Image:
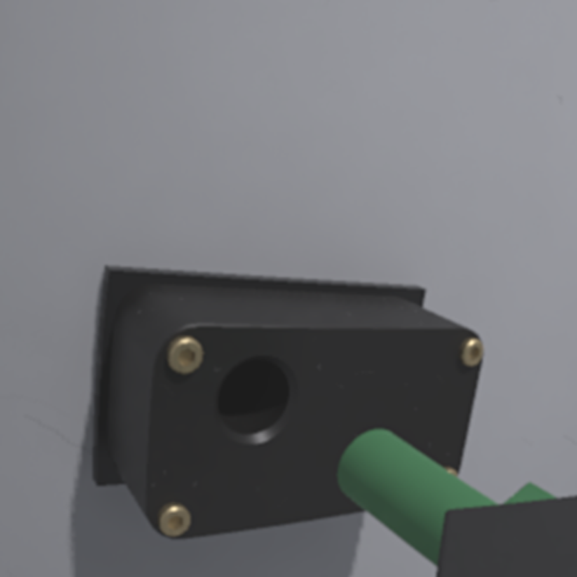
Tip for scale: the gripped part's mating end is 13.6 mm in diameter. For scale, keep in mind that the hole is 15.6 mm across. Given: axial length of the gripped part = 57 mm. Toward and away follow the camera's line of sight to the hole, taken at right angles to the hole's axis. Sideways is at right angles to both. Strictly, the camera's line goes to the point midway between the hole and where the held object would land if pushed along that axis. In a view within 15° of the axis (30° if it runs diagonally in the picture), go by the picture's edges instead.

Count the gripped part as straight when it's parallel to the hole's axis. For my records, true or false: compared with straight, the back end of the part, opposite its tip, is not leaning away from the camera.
False
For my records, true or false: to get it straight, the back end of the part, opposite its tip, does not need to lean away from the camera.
True
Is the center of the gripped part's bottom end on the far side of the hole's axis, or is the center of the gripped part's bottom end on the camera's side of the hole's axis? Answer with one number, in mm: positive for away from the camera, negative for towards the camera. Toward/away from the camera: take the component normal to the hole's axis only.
9.8
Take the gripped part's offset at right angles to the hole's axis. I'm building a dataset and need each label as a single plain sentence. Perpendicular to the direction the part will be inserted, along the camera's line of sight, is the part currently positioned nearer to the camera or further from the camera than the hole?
It is positioned further from the camera.
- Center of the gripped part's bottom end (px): [369, 464]
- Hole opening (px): [257, 400]
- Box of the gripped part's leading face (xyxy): [337, 429, 399, 498]
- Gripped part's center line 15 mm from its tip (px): [424, 505]
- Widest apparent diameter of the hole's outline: 80 px
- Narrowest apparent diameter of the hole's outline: 67 px
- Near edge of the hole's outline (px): [230, 378]
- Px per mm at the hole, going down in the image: 5.1
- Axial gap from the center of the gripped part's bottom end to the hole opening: 24.9 mm
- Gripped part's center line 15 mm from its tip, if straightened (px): [422, 503]
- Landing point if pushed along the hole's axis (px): [300, 411]
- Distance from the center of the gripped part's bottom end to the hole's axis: 10.5 mm
